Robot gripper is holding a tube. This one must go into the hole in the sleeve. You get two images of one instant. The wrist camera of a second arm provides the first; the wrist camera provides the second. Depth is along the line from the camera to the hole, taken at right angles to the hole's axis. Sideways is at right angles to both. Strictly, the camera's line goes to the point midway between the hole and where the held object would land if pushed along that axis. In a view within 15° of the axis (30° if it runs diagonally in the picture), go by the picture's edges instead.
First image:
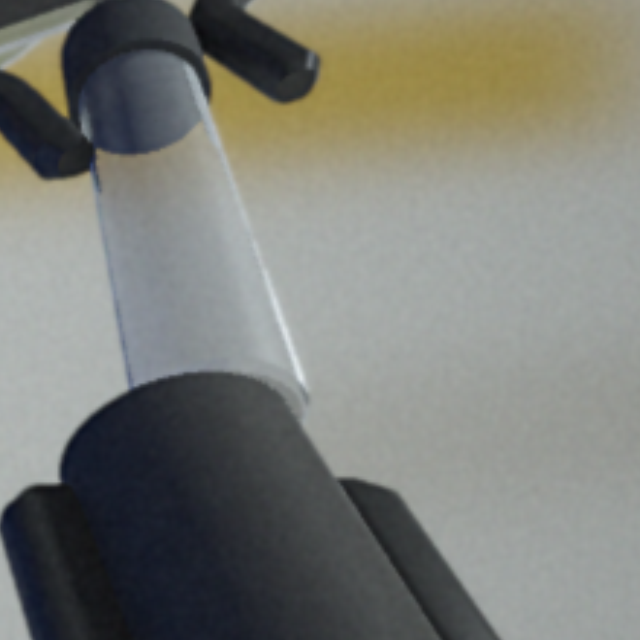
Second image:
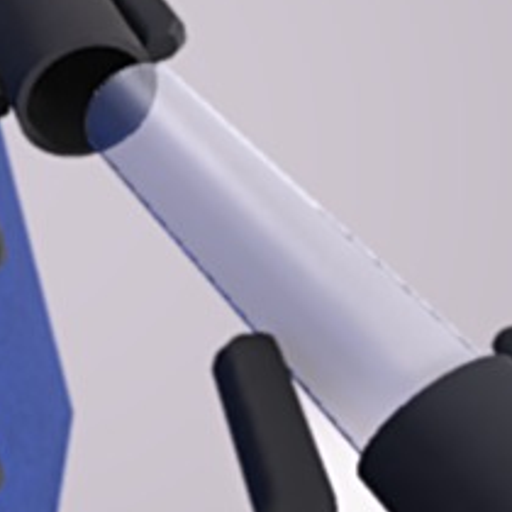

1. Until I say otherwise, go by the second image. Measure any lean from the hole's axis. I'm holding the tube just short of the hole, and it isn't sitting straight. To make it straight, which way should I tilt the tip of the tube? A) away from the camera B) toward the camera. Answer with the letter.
A
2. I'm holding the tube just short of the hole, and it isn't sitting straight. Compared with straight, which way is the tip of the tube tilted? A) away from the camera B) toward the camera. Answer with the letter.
B
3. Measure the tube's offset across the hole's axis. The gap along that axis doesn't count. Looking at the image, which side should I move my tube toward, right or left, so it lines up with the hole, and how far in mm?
Left, 4.5 mm
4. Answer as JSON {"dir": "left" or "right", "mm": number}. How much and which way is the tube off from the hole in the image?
{"dir": "right", "mm": 4.5}
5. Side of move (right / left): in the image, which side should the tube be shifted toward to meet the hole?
Left
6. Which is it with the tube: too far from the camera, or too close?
Too far from the camera, 2.5 mm.
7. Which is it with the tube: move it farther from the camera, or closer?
Move it closer to the camera, 2.5 mm.
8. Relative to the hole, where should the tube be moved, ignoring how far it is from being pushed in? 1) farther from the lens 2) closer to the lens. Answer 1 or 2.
2
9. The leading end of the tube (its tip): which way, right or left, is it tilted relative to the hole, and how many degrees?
Left, 10°
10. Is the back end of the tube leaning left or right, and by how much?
Right, 10°
